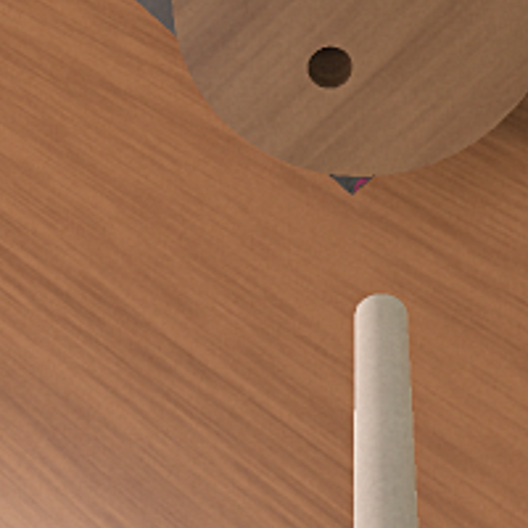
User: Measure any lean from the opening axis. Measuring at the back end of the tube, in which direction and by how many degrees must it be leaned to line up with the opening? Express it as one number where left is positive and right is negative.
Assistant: -4°
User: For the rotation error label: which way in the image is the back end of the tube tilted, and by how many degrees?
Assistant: Left, 4°
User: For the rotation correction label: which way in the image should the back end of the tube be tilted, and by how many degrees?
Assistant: Right, 4°
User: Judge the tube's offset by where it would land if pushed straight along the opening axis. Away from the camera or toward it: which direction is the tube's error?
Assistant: Away from the camera.
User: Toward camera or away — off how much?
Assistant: 14 mm away from the camera.
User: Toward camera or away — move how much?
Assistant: 14 mm toward the camera.
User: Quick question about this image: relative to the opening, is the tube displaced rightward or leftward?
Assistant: It's displaced rightward.
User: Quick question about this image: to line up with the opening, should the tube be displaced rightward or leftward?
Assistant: It should be displaced leftward.
